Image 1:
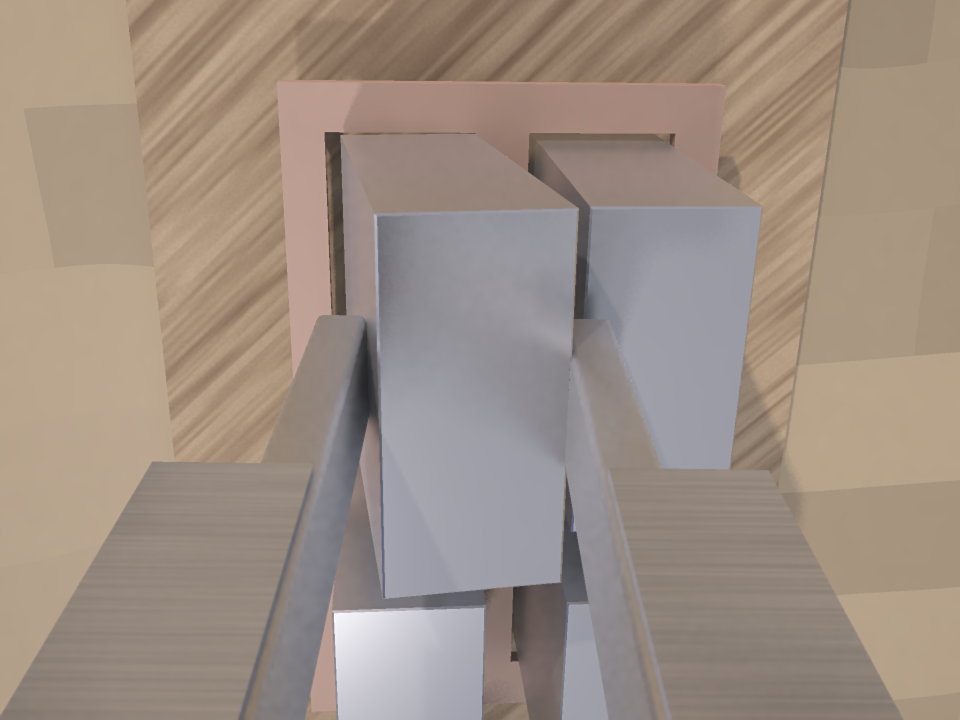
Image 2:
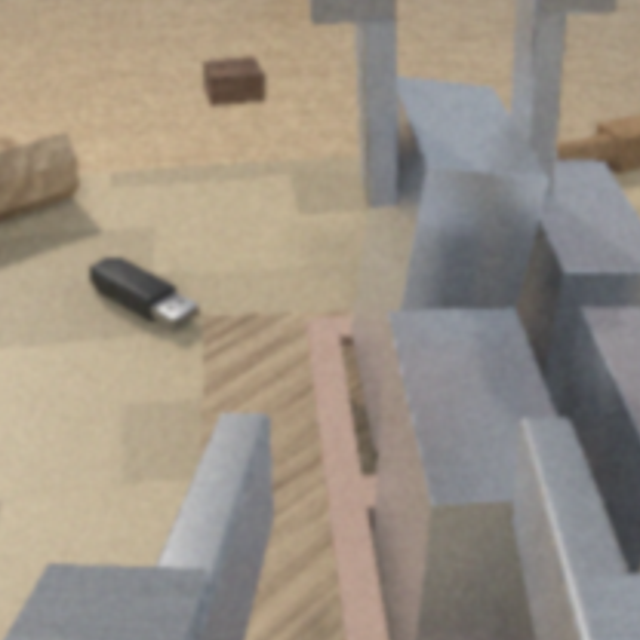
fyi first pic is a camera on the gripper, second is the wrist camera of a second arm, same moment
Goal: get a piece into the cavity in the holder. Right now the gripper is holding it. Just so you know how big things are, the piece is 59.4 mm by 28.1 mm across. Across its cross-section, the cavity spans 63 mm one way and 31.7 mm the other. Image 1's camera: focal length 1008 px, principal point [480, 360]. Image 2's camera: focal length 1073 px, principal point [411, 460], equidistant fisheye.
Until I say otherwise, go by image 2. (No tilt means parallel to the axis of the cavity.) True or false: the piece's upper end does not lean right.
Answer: false
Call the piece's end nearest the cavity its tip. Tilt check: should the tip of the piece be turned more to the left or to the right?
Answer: right
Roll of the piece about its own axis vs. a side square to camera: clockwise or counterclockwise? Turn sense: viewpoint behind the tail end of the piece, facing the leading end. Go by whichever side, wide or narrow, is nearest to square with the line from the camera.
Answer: Counterclockwise
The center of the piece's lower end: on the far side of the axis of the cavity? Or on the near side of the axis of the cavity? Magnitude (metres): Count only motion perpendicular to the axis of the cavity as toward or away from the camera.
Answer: Far side, 0.0020 m
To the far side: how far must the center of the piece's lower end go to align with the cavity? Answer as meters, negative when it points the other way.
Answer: -0.0020
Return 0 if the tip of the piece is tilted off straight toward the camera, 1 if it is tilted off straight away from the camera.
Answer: 0
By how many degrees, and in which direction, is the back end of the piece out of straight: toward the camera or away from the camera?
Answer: 3°, away from the camera
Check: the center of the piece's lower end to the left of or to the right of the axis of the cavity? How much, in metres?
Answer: Right, 0.0013 m
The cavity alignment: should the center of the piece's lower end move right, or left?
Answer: Left
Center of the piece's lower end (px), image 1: [409, 272]
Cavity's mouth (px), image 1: [402, 276]
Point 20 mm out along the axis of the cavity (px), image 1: [403, 305]
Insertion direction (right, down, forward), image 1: [-0.09, -0.37, 0.92]
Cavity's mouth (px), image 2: [405, 398]
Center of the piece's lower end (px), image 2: [410, 387]
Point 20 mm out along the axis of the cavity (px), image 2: [410, 340]
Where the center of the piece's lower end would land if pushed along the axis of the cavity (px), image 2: [409, 394]
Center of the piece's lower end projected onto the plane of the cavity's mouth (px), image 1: [409, 268]
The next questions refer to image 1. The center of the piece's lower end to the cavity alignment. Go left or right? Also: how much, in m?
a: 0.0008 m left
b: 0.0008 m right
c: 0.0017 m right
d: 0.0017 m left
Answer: d
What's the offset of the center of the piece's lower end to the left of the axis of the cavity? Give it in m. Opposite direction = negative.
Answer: -0.0017
